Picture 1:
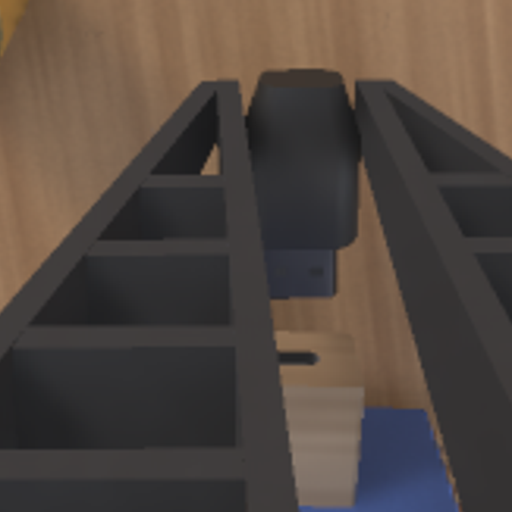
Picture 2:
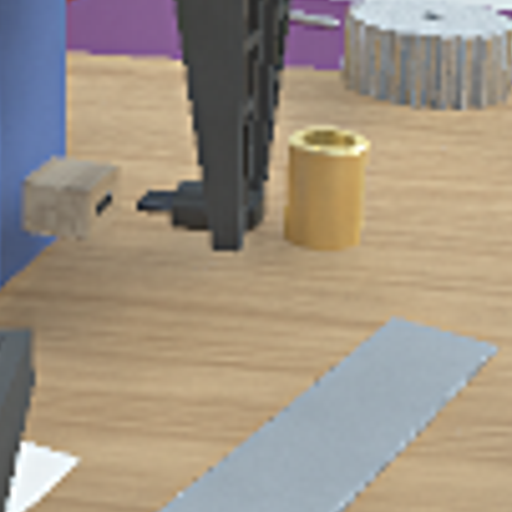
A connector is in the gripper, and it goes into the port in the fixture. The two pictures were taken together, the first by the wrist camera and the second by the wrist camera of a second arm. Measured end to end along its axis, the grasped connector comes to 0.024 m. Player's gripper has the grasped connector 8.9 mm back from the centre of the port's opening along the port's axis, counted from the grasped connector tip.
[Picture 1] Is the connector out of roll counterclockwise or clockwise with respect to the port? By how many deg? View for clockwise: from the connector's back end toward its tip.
0°

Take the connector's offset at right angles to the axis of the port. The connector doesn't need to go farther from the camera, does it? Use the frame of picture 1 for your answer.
Yes, it does.

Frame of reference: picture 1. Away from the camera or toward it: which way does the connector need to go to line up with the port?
away

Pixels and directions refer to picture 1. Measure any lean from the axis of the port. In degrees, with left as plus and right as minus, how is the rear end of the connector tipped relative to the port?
+2°

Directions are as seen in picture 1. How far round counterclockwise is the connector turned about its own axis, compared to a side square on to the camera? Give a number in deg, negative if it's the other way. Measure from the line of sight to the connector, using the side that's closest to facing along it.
5

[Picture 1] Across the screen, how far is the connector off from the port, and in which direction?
1.5 mm to the right

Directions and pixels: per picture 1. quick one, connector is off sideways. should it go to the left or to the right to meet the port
to the left

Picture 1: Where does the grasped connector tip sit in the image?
x=297, y=294

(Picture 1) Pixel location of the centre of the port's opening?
x=280, y=357

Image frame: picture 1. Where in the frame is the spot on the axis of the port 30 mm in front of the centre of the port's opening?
x=294, y=96

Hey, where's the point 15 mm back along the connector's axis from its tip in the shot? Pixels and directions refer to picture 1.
x=299, y=162

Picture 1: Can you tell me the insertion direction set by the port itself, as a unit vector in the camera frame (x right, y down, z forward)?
[-0.03, 0.97, 0.25]

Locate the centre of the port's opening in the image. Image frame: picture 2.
x=104, y=202

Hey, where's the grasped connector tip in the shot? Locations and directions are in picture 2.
x=143, y=200

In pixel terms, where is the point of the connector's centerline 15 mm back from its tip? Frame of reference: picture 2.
x=215, y=207

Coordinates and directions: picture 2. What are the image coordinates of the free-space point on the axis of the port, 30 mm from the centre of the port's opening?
x=245, y=223

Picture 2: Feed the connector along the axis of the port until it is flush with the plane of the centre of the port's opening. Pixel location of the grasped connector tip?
x=102, y=194

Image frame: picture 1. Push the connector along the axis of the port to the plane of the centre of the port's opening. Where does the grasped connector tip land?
x=293, y=369

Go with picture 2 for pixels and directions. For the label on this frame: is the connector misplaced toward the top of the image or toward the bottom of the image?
Top

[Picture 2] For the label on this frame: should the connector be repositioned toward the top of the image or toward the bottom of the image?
Bottom
